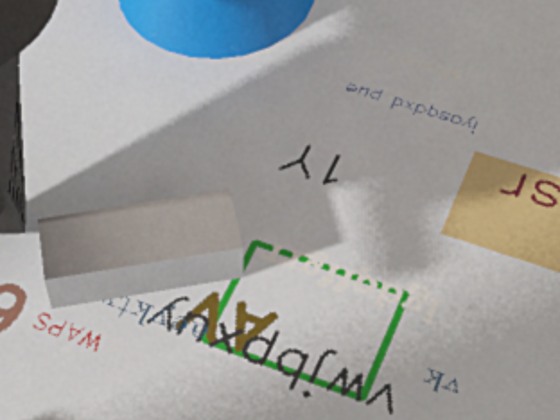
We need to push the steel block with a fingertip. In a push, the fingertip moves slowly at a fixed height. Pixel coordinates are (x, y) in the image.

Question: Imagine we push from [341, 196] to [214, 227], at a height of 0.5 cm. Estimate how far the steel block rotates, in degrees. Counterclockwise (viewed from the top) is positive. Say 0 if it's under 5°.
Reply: 0
